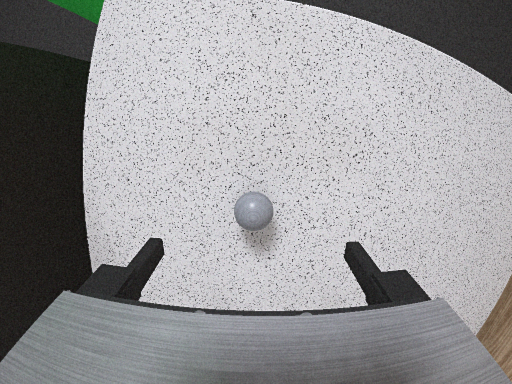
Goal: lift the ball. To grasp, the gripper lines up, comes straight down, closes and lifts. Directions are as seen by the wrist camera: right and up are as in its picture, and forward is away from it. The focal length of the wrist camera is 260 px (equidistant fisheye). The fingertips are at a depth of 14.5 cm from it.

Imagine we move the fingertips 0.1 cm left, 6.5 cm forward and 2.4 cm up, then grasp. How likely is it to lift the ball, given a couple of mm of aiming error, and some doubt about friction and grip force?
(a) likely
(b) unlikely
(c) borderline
c

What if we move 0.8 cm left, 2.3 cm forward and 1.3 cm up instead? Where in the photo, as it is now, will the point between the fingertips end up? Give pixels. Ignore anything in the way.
[242, 223]

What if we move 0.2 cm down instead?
[254, 254]

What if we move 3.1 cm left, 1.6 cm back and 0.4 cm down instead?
[195, 264]

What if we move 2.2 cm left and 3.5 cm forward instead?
[222, 239]

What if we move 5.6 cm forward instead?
[254, 234]

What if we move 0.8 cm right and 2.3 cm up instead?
[268, 211]

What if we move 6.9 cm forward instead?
[254, 232]

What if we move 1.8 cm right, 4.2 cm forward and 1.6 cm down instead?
[279, 259]
